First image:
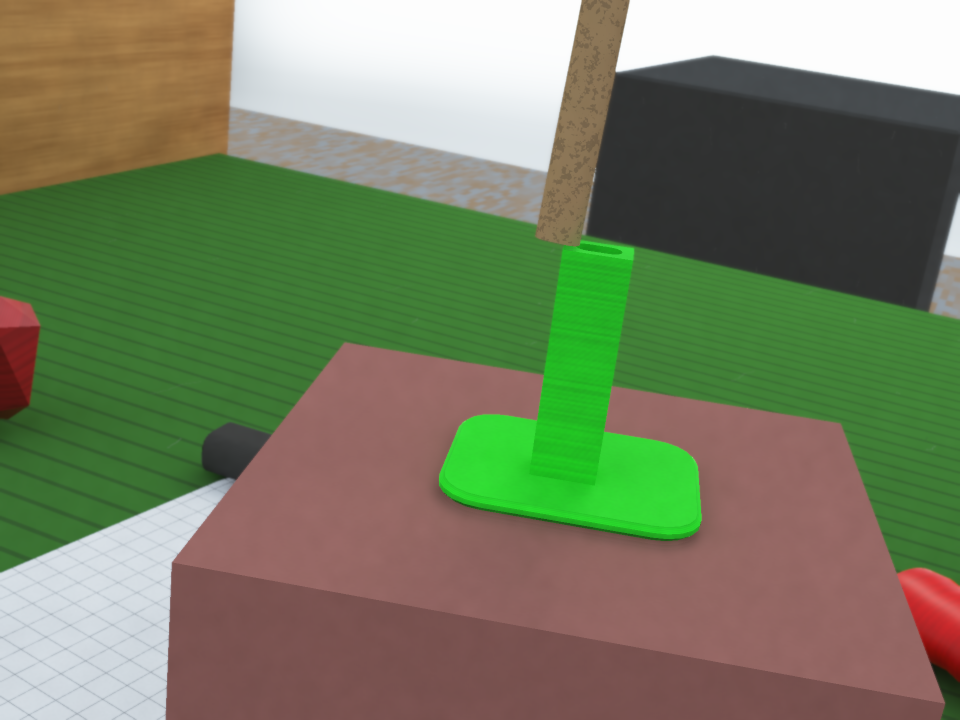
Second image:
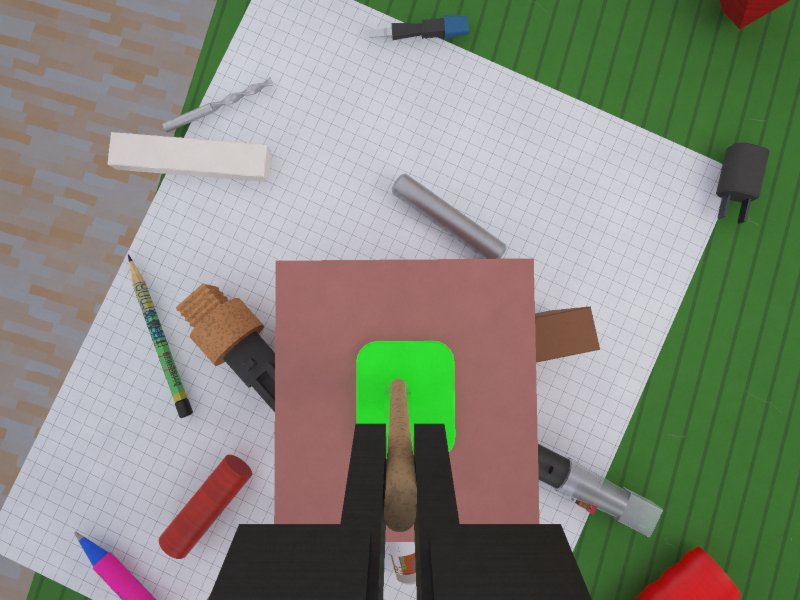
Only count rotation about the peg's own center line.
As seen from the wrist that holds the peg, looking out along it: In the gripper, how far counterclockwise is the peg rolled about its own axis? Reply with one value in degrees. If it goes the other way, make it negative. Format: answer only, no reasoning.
-4
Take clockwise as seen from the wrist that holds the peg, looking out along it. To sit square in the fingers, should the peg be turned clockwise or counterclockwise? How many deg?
counterclockwise, 4 degrees
